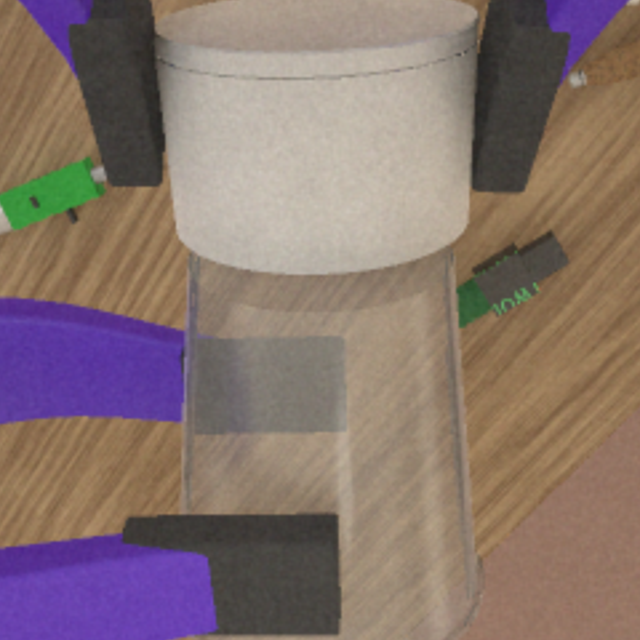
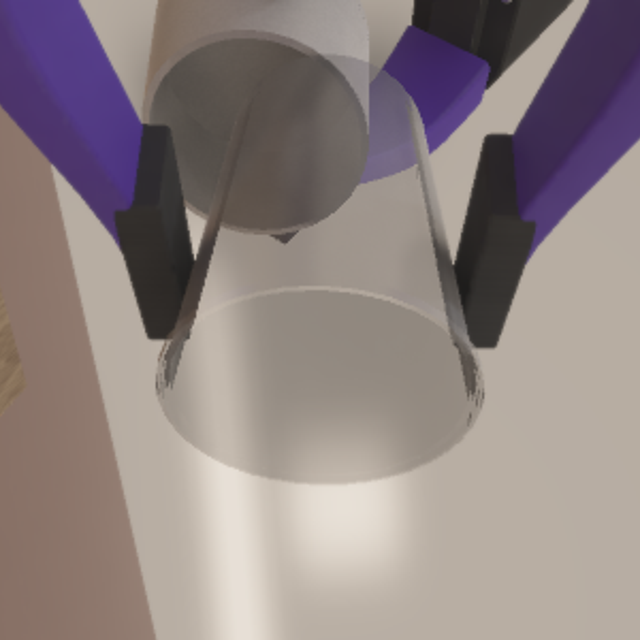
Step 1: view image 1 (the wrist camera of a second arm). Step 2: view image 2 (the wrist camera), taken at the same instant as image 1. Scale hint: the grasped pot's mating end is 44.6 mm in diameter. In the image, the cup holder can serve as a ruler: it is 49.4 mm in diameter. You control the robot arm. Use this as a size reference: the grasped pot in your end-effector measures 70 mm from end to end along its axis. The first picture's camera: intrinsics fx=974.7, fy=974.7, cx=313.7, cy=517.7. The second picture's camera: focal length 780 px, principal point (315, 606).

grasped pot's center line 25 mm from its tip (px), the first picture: (323, 386)
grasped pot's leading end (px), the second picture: (328, 151)
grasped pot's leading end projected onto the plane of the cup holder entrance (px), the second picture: (328, 149)
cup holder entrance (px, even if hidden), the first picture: (321, 217)
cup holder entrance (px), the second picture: (256, 146)
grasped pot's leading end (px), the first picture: (320, 255)

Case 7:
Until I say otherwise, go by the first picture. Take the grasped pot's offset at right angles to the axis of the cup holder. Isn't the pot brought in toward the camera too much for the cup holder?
Yes

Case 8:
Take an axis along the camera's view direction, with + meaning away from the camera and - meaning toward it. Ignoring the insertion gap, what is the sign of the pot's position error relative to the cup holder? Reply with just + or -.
-
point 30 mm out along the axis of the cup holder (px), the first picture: (326, 365)
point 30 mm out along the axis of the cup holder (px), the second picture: (248, 246)
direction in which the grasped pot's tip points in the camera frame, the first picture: [-0.02, -0.80, -0.60]
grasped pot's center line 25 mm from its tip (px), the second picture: (325, 232)

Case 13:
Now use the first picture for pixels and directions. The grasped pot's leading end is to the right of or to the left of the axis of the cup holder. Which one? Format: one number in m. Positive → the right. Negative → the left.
-0.0005
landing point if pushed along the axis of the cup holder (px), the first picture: (320, 252)
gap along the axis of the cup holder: 0.0005 m
